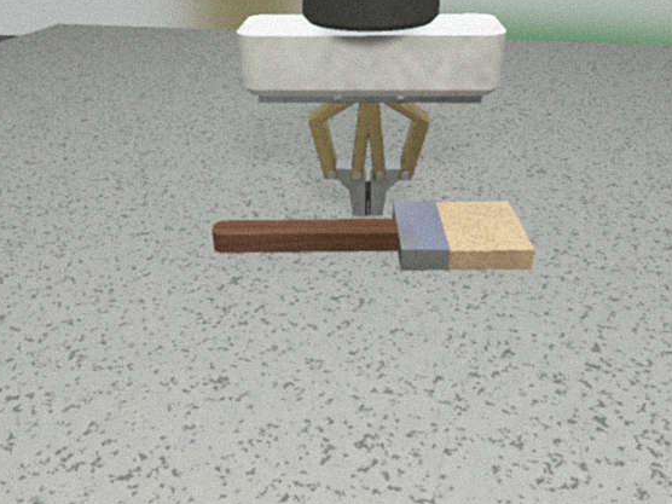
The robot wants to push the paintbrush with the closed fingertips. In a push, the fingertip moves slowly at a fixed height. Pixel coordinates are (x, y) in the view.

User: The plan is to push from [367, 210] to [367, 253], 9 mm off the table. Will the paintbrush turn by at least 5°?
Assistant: Yes.
